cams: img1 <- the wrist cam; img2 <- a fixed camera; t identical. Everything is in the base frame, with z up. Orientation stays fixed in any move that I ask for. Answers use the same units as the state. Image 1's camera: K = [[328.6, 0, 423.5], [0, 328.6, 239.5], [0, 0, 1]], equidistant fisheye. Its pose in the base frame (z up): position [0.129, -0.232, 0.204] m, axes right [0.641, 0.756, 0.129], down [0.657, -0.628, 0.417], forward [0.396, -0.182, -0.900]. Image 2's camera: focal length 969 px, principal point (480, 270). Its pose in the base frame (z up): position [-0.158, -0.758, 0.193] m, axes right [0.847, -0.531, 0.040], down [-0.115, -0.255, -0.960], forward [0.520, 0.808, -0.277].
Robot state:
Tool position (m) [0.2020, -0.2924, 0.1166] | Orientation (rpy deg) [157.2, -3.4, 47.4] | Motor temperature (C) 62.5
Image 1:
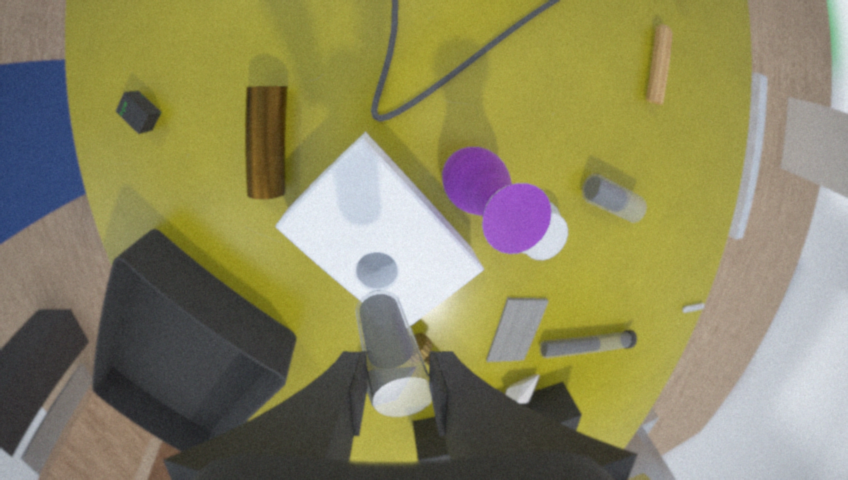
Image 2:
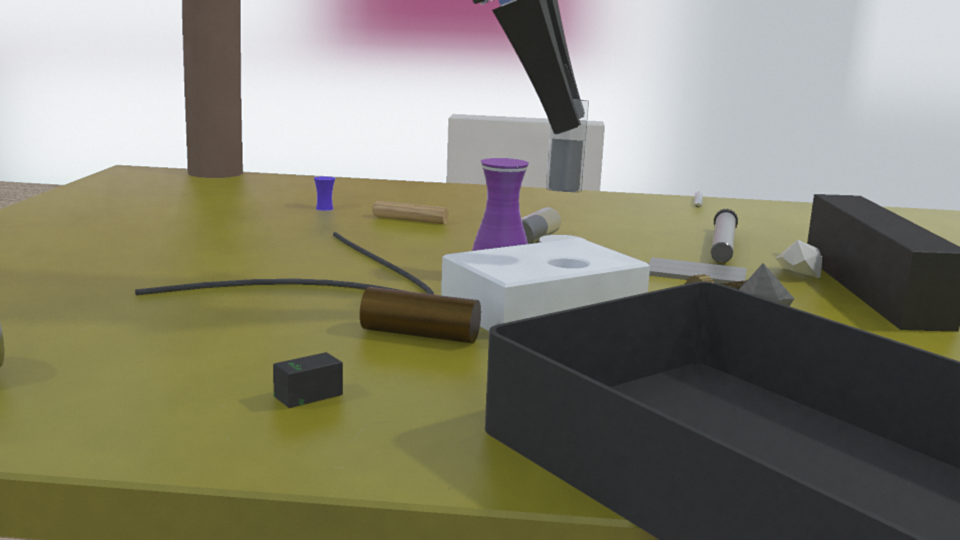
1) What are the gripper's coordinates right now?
[0.2020, -0.2924, 0.1166]
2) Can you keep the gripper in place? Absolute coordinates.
[0.2020, -0.2924, 0.1166]
